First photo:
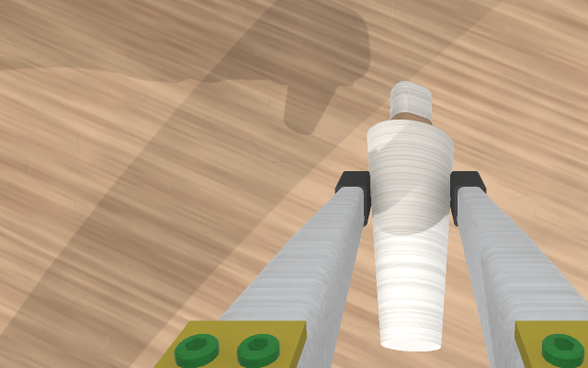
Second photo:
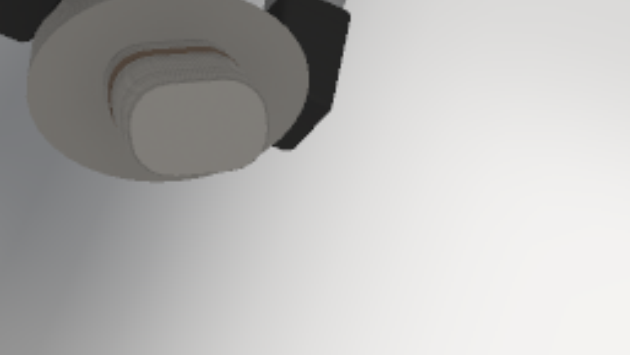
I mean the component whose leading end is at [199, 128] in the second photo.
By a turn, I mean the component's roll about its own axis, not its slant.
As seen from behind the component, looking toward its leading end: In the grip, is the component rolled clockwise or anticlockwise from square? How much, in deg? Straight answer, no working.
Clockwise, 29°
